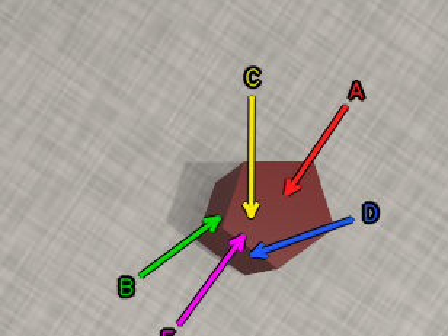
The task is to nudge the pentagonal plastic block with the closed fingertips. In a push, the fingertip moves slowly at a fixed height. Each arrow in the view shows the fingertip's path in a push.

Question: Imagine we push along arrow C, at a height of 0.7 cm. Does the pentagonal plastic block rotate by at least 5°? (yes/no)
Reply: no
